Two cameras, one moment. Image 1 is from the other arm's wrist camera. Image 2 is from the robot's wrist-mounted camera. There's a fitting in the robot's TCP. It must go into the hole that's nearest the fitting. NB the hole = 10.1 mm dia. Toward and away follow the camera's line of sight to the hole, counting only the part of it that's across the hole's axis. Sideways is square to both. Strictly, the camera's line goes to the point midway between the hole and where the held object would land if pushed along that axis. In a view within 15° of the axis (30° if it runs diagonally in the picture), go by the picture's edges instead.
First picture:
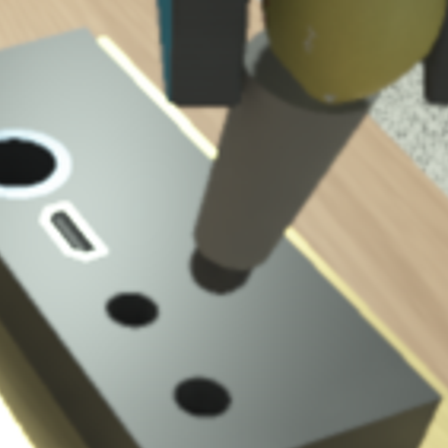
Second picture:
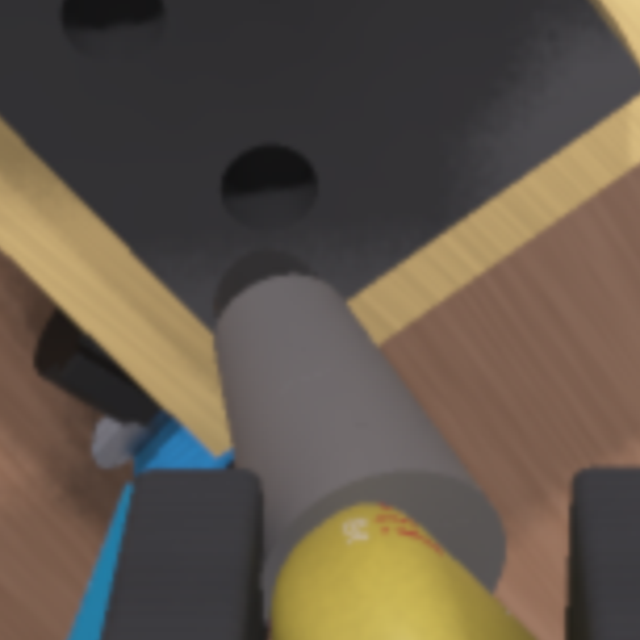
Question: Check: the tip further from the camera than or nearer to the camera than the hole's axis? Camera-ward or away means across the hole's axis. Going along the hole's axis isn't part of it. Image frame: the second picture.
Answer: nearer
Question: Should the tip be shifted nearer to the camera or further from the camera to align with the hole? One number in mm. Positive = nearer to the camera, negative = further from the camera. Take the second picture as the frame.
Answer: -3.3
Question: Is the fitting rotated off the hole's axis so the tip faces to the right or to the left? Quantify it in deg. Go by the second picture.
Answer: left, 8°
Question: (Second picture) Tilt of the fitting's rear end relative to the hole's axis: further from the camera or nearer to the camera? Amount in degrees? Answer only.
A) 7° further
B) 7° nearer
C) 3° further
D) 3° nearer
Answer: C
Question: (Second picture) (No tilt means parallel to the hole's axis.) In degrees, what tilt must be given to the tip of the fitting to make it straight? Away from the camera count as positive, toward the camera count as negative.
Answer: +3°
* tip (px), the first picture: (215, 276)
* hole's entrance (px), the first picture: (202, 397)
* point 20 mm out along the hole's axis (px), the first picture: (223, 314)
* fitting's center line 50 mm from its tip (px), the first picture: (337, 17)
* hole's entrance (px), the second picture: (269, 188)
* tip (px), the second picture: (262, 287)
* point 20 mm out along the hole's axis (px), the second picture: (286, 285)
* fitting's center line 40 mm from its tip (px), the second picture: (378, 559)
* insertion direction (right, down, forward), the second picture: [-0.16, -0.51, 0.85]
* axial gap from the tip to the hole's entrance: 25.2 mm
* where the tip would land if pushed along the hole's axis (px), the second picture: (243, 163)
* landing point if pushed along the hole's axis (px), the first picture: (189, 382)
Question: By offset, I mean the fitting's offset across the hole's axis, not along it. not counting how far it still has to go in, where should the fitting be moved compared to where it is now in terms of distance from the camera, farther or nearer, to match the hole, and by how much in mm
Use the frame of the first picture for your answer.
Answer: nearer, 2.9 mm
